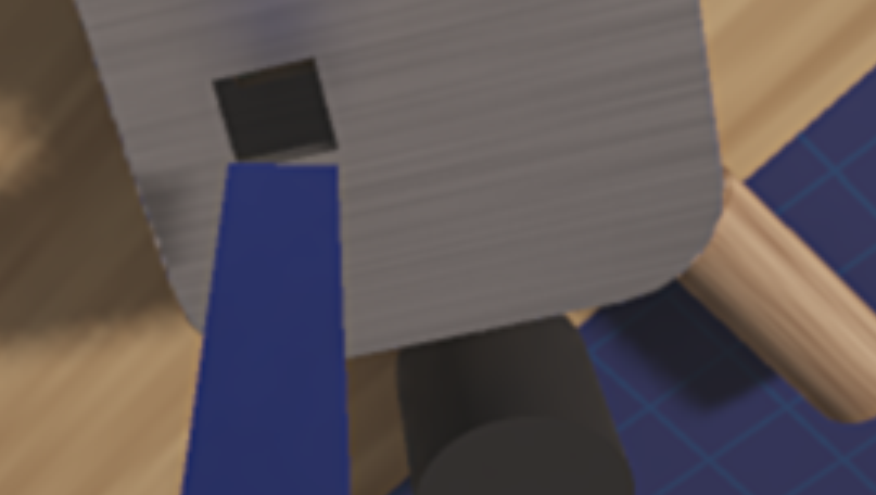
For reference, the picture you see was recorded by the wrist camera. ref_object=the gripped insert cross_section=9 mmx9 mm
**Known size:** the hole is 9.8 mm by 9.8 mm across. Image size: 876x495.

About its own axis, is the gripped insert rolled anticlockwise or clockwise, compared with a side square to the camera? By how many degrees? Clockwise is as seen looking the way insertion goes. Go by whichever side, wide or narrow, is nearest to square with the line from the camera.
1.9 deg anticlockwise
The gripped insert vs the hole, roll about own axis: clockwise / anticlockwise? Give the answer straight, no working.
Clockwise
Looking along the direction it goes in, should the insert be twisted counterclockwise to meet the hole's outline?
Yes.
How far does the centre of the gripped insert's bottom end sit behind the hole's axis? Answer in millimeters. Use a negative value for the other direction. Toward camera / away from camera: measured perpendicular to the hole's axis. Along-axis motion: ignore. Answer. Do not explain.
+2.9
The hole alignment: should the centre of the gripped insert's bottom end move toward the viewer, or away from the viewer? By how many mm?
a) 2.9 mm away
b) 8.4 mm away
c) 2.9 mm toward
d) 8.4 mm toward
c
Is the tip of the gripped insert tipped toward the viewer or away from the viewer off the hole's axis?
Away
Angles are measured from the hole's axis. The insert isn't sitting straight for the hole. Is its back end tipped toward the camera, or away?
Toward
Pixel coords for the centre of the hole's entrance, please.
(274, 116)
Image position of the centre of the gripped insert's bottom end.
(282, 209)
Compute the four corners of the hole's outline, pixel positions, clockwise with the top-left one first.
(207, 81), (314, 56), (339, 149), (235, 172)
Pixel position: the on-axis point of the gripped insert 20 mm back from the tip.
(275, 349)
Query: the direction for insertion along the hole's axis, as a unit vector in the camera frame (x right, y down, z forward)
[0.00, -0.40, 0.92]
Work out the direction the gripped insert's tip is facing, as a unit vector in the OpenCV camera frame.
[0.05, -0.31, 0.95]
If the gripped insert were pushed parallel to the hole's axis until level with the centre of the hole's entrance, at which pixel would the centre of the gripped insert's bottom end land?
(279, 143)
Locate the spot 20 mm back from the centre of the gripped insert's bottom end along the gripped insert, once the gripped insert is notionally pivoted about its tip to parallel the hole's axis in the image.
(288, 370)
